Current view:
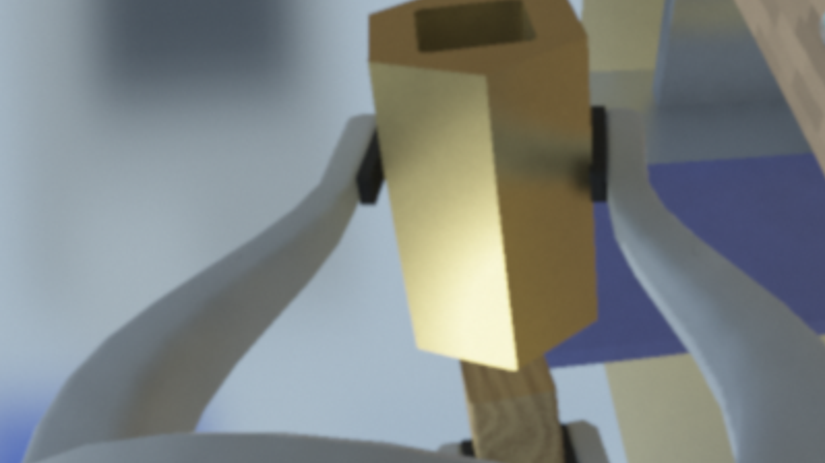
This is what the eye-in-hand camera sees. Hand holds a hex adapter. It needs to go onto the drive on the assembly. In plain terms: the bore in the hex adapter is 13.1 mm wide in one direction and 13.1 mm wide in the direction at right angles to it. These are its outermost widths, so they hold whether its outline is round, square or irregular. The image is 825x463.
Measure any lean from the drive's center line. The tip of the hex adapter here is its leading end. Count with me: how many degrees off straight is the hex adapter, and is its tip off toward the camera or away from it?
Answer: 10 degrees, away from the camera.
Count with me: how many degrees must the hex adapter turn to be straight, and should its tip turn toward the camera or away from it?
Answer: 10 degrees, toward the camera.
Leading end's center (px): [501, 302]
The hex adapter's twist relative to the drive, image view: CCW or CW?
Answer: CW
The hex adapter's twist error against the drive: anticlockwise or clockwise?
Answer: The twist error is clockwise.
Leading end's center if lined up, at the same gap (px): [496, 292]
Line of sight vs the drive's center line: 56°
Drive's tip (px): [506, 373]
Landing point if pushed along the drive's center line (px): [510, 385]
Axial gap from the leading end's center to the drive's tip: 14 mm
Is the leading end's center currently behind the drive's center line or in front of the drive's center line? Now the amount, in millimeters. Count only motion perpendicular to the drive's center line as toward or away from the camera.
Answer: In front, 3 mm
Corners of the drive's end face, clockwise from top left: [458, 357], [540, 344], [557, 389], [469, 405]
